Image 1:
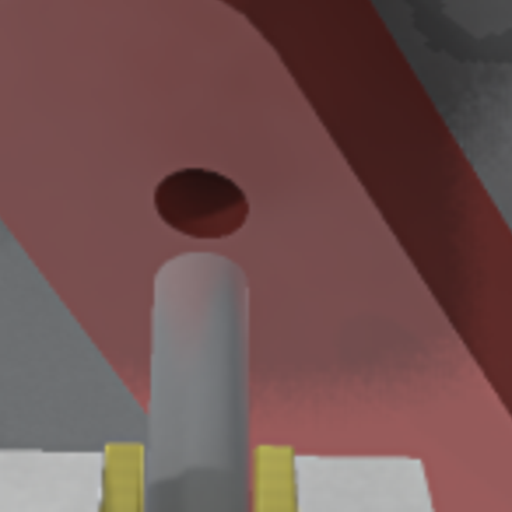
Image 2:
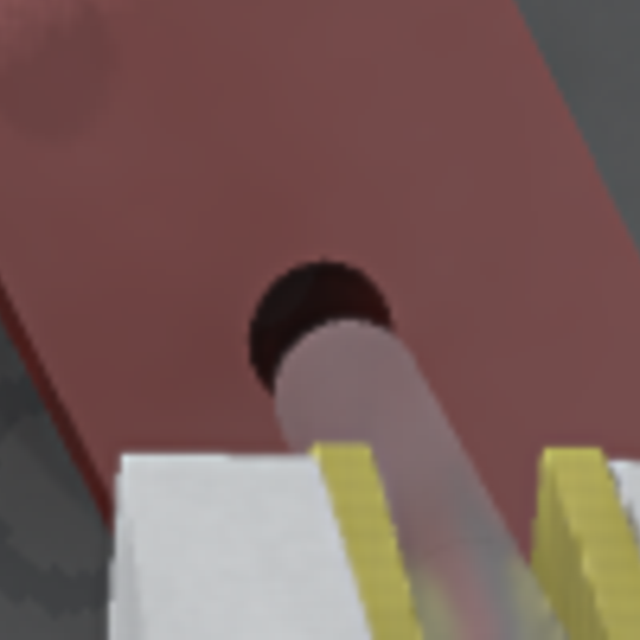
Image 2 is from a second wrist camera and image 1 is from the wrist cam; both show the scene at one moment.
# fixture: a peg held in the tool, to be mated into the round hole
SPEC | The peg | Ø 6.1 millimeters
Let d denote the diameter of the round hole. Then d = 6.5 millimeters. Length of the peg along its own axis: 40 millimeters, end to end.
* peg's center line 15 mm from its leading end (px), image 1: (199, 475)
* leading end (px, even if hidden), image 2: (346, 391)
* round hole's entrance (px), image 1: (201, 204)
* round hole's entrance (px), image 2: (320, 336)
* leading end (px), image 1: (201, 280)
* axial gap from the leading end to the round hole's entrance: 6.8 mm
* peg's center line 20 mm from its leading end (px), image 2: (439, 582)
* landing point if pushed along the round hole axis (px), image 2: (298, 338)
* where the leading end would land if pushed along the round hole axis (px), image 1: (215, 205)
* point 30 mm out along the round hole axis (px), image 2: (574, 609)

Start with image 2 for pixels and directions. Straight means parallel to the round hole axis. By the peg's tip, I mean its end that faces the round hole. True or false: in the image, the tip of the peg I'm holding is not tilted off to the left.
True

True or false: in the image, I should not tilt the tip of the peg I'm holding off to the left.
False
